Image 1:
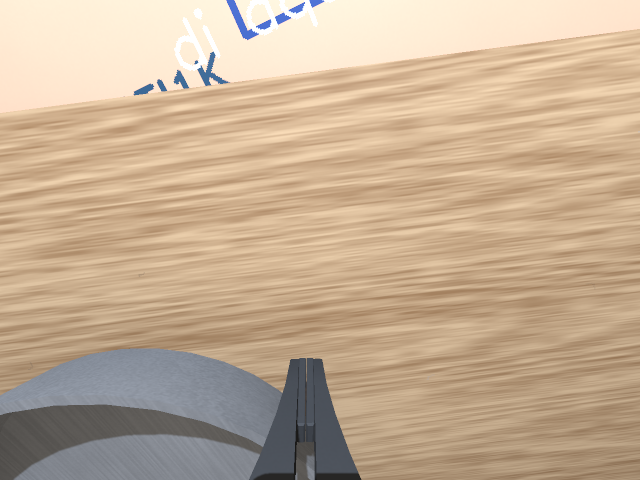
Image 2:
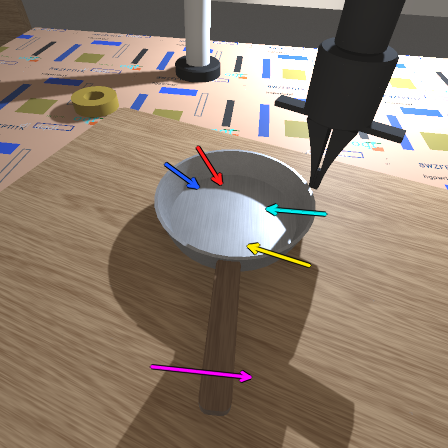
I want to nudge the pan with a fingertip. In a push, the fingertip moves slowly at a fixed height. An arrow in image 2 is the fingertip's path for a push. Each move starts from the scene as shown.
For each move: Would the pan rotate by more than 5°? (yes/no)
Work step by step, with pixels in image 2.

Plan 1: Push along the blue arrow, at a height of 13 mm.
Center of mass: [233, 215]
Path: [166, 164] to [197, 187]
Looking along the push, its line passes 1 mm left of the center of mass.
That leaves almost no lever to turn it.
Answer: no

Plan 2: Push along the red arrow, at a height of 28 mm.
Center of mass: [233, 215]
Path: [197, 147] to [220, 183]
The line of the push goes through the center of mass.
That leaves almost no lever to turn it.
Answer: no
